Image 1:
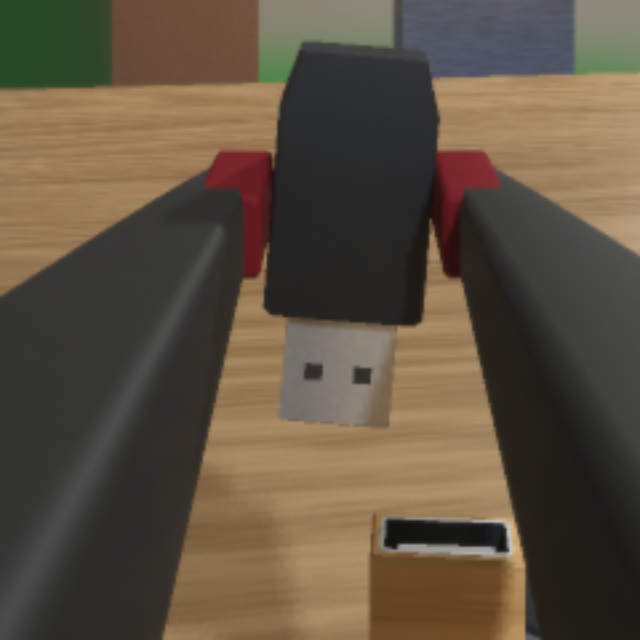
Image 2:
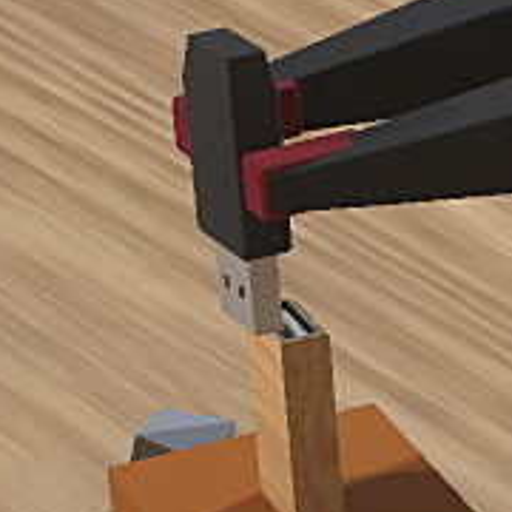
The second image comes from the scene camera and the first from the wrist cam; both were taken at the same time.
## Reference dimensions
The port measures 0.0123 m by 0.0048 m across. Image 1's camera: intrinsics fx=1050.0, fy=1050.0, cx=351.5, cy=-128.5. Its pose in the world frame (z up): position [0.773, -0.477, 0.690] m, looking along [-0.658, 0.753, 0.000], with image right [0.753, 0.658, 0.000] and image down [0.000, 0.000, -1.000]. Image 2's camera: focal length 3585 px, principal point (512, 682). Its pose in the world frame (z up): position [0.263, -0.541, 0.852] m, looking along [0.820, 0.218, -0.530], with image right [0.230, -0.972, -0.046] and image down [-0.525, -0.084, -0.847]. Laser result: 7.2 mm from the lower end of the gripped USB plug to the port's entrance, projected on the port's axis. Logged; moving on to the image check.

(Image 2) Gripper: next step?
Tilt the gripped USB plug's upper end 5° towards the camera, pivoting on its tip. Roll it 4° clockwise, as seen from its upper end. Move the gripped USB plug 4.8 mm right and 14.3 mm away from the camera. Then push it straight in.

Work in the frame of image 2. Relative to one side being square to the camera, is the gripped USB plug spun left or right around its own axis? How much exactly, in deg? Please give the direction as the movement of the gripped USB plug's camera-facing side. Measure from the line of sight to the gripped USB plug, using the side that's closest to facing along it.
Right, 22°

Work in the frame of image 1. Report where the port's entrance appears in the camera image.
(445, 536)

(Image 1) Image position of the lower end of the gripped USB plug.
(333, 414)

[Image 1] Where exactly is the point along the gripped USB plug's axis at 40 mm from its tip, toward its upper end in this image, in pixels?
(363, 54)

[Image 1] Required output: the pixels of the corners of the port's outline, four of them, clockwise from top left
(385, 519), (505, 523), (509, 554), (384, 548)

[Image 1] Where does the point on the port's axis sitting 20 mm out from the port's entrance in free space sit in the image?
(445, 337)

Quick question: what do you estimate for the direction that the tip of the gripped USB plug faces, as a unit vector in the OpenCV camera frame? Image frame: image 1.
[-0.08, 1.00, 0.03]

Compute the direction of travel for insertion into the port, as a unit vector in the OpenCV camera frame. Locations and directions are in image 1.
[0.00, 1.00, 0.00]

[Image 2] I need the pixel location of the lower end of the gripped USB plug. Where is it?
(252, 321)

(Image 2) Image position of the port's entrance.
(286, 319)

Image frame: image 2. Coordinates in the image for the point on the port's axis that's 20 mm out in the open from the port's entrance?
(275, 192)

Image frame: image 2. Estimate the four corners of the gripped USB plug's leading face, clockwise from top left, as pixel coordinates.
(221, 311), (250, 305), (284, 330), (255, 337)

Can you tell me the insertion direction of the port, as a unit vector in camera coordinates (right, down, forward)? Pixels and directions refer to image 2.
[0.05, 0.85, 0.53]

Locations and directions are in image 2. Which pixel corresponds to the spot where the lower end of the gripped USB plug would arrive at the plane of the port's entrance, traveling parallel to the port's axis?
(257, 366)

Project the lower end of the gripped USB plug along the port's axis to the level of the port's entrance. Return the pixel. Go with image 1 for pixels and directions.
(333, 479)
